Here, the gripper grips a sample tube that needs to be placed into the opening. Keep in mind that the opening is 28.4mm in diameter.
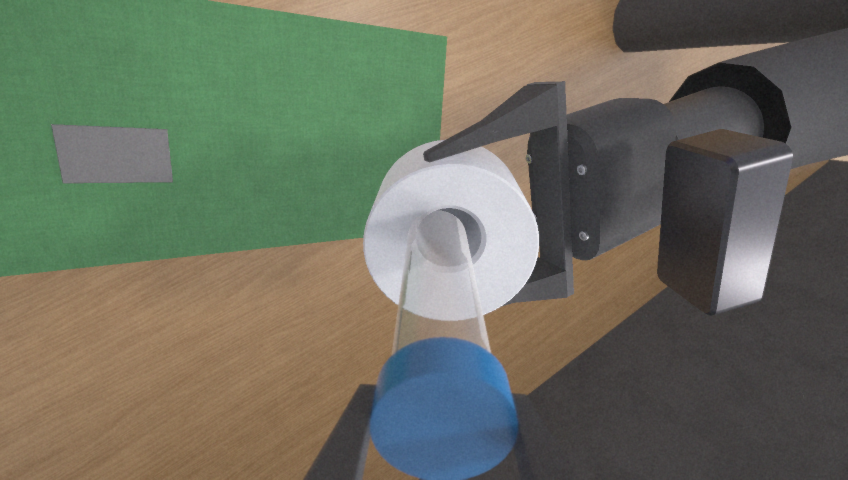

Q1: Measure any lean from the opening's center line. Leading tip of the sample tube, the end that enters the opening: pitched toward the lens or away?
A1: Away
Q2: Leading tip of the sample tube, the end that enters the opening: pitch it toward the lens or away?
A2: Toward the lens
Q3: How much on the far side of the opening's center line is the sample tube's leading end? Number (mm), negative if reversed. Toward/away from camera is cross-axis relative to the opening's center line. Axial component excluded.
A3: -3.3
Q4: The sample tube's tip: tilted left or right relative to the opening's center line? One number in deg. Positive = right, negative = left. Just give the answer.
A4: -1
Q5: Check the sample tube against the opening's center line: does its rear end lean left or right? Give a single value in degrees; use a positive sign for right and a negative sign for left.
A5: 1
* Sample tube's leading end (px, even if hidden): [436, 237]
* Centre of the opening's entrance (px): [448, 240]
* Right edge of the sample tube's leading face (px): [463, 236]
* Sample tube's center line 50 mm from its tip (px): [439, 301]
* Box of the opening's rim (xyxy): [415, 209, 481, 269]
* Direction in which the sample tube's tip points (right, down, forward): [0.02, -0.40, 0.92]
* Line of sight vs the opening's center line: 26°
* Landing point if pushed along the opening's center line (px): [436, 233]
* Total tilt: 3°
